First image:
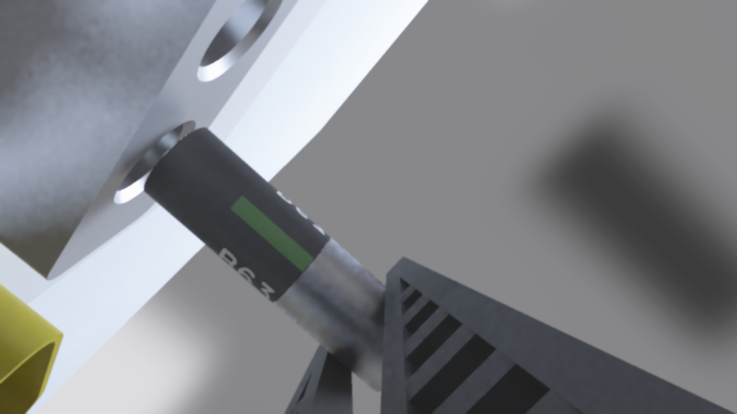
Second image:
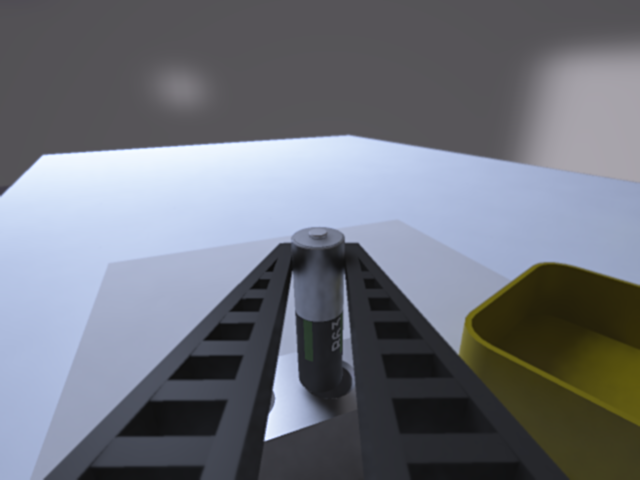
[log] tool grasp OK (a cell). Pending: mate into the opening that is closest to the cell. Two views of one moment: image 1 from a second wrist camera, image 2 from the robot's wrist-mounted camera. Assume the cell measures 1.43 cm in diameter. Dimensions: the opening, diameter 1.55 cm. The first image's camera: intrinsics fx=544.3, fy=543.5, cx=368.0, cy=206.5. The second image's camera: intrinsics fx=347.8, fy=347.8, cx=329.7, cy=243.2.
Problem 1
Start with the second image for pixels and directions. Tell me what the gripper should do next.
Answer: Tilt the cell's rear end 3 degrees away from the camera, pivoting on its leading end. Move the cell 0.3 cm right and 0.2 cm away from the camera. Then push it straight in.
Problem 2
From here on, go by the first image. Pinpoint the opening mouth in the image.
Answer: x=156, y=162
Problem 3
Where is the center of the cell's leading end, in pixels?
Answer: x=175, y=158
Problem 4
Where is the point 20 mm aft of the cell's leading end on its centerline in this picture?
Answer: x=268, y=240
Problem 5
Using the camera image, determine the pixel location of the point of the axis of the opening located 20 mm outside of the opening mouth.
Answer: x=249, y=240
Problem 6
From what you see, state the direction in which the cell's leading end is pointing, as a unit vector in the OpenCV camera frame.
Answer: [-0.74, -0.67, -0.07]
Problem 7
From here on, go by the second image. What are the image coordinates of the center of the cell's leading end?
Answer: x=320, y=375
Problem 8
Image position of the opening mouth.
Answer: x=329, y=376
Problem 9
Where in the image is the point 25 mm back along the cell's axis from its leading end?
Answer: x=319, y=313
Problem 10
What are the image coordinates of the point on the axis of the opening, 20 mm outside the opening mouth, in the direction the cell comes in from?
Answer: x=329, y=327
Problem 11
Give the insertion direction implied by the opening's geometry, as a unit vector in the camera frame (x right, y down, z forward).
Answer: [0.00, 0.92, 0.39]
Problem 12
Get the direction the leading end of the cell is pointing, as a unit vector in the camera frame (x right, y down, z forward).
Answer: [0.00, 0.90, 0.43]
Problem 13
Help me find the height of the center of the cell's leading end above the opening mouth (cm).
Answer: 0.2
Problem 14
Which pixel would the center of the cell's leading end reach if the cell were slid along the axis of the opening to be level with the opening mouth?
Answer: x=320, y=380
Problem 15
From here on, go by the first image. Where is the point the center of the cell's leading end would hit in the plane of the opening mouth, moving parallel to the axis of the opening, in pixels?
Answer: x=164, y=149
